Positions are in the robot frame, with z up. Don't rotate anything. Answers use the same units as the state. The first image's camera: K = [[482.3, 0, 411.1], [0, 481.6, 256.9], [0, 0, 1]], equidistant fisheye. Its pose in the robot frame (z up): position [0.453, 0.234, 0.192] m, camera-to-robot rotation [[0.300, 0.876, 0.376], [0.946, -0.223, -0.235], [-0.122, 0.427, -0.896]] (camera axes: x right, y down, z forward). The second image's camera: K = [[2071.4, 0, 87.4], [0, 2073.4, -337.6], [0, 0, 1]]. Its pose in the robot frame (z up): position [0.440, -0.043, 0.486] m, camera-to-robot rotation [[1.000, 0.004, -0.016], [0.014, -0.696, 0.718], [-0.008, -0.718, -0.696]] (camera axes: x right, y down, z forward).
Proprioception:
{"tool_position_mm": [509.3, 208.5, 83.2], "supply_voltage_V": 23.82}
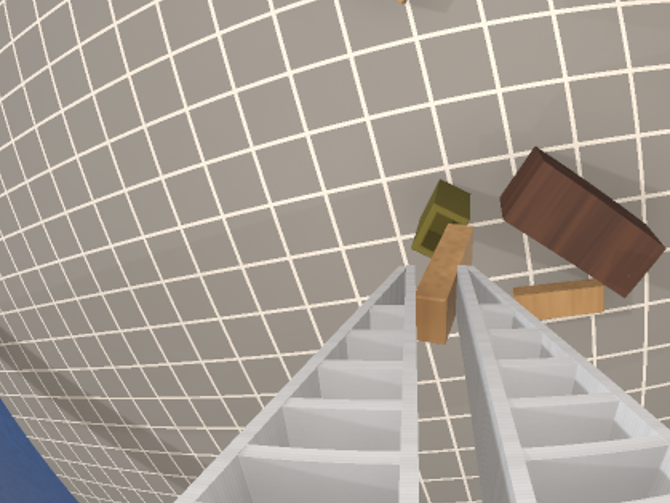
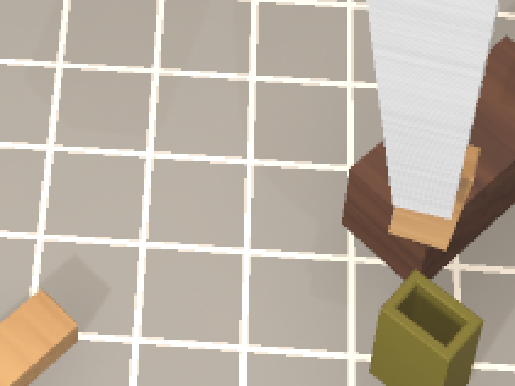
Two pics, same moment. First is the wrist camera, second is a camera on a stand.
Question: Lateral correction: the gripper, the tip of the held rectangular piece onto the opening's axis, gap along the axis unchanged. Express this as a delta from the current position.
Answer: [4.2, -9.6, 0.0]
